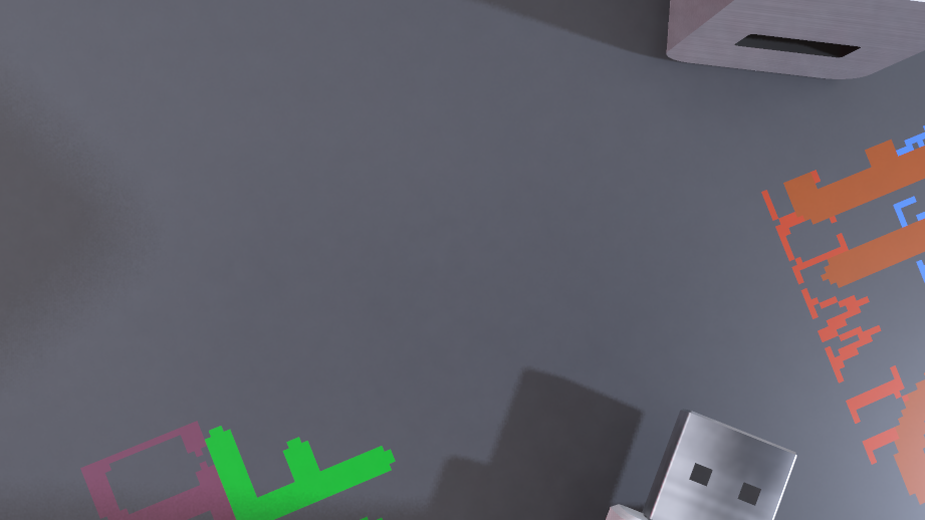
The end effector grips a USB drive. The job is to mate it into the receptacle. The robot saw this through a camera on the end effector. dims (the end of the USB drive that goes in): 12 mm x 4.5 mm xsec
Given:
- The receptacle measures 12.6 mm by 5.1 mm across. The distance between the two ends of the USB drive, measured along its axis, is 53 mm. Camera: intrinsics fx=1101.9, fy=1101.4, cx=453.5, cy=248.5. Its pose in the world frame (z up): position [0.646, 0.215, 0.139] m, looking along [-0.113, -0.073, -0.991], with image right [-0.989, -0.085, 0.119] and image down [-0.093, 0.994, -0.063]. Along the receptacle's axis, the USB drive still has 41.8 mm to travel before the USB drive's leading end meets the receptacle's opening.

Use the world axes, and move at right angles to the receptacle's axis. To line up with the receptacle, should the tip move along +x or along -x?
-x
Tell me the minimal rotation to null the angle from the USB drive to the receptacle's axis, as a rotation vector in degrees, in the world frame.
[1, 0, 17]
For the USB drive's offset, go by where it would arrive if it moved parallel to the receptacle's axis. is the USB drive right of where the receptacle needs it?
no
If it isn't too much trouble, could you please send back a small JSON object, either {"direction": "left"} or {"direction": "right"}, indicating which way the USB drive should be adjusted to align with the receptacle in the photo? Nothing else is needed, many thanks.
{"direction": "right"}
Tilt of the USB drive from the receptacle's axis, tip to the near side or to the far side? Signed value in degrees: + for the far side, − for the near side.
6
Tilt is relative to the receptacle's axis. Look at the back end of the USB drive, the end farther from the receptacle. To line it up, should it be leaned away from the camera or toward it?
Away
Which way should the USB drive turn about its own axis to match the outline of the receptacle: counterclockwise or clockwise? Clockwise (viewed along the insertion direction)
Clockwise
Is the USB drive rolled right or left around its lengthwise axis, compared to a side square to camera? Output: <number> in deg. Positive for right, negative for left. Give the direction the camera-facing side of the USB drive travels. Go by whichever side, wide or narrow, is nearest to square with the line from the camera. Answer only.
15
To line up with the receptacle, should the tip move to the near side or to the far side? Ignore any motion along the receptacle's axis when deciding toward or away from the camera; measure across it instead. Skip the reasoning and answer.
Far side
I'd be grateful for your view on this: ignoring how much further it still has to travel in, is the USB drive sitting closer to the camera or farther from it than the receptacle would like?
closer
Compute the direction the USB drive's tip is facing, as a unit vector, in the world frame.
[-0.29, -0.96, 0.02]
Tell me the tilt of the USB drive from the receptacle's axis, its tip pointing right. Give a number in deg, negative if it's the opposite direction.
16
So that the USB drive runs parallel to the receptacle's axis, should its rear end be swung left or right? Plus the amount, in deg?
16 degrees right
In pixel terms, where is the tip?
[738, 430]
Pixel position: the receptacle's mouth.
[796, 46]
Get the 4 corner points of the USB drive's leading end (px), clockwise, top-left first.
[680, 407], [689, 409], [799, 453], [786, 449]
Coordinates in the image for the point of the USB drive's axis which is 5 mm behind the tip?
[722, 475]
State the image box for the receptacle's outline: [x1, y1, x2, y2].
[732, 33, 862, 58]
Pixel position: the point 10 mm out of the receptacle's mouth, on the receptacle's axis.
[791, 136]
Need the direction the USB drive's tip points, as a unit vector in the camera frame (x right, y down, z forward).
[0.37, -0.93, 0.09]
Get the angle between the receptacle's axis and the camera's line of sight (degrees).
75
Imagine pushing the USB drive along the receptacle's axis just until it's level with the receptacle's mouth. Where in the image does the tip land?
[764, 37]
